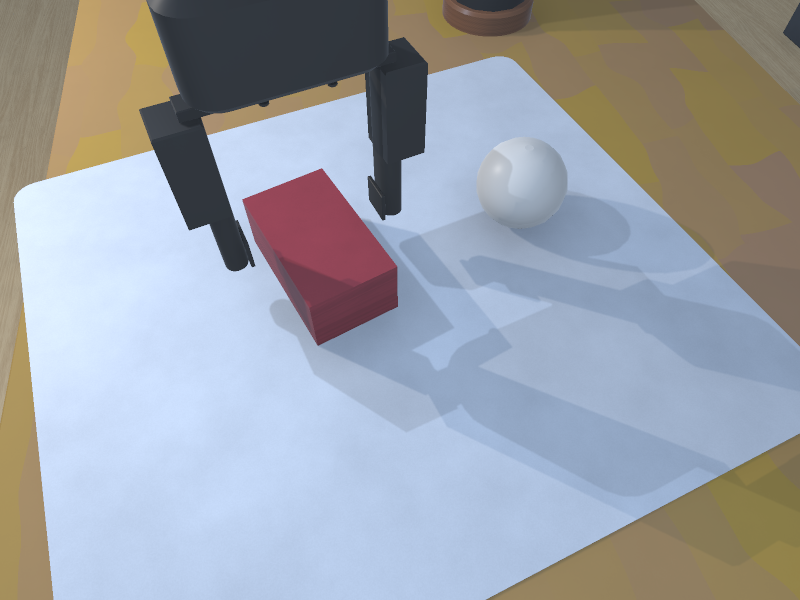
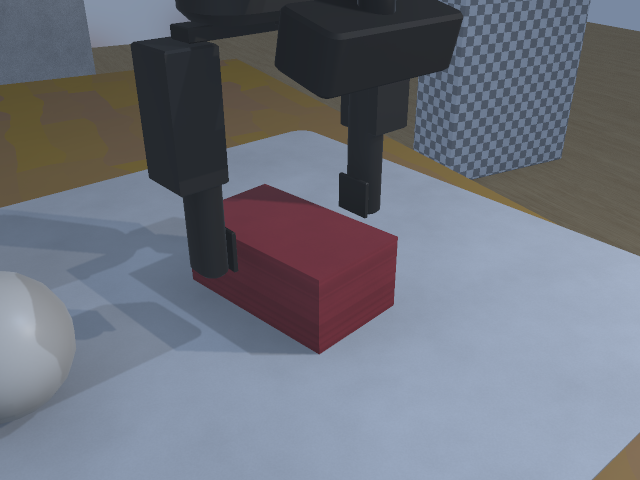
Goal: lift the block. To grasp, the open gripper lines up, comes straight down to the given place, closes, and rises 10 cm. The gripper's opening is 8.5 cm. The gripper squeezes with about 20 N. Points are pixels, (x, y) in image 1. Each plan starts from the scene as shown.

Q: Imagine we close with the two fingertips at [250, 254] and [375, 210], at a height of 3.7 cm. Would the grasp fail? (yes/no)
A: no

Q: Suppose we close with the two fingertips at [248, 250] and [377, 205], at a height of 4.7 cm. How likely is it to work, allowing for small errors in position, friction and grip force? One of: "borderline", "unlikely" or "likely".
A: unlikely

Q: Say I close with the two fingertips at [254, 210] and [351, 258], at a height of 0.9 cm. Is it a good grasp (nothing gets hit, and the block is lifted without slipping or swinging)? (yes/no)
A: no

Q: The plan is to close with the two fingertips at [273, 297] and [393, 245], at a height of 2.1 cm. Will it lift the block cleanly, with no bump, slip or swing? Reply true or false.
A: true

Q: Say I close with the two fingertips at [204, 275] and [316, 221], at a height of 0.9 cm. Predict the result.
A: A finger hits the block on the way in.
